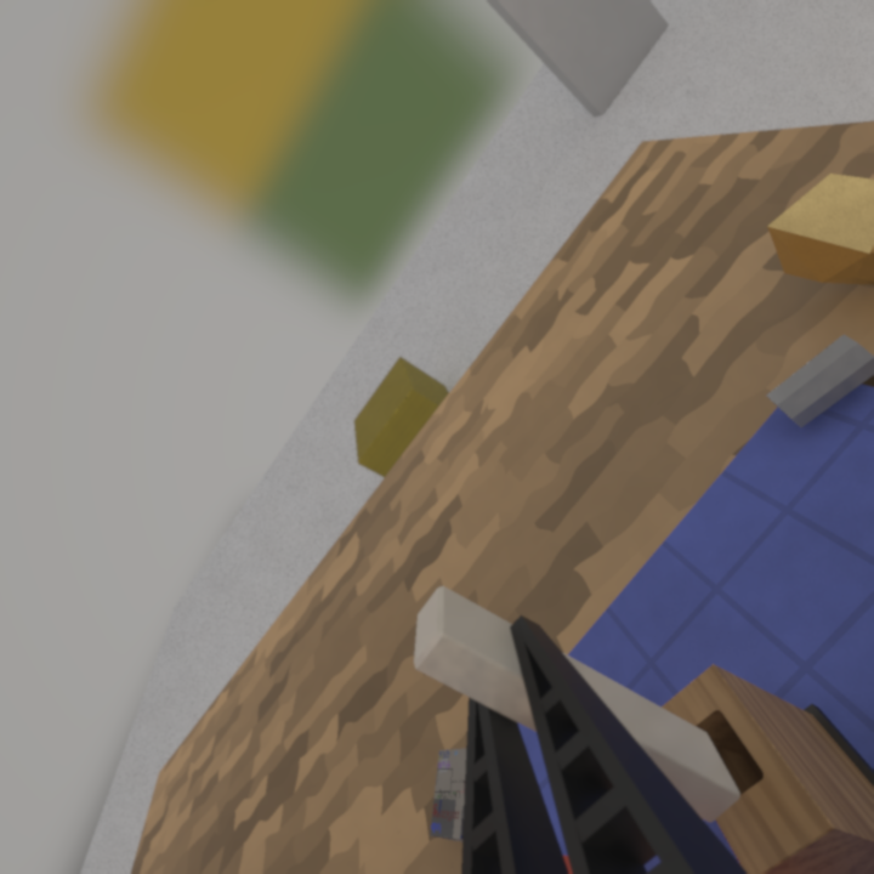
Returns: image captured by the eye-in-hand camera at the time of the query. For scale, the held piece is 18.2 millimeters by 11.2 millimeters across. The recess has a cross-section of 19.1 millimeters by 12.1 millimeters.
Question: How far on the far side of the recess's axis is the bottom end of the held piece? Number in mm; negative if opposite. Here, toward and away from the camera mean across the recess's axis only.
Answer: -4
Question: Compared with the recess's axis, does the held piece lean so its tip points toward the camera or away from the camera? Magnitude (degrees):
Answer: Toward, 13.4°
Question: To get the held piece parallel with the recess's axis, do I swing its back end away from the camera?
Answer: No
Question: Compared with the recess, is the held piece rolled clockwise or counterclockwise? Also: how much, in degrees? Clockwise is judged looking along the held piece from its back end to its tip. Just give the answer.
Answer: Counterclockwise, 2.1°
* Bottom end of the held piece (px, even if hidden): [709, 776]
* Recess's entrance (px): [724, 752]
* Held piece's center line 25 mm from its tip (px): [632, 734]
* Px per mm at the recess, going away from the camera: 3.8
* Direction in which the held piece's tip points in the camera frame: [0.84, 0.51, 0.16]
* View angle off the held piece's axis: 44.2°
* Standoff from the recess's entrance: 12 mm
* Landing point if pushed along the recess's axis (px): [736, 785]
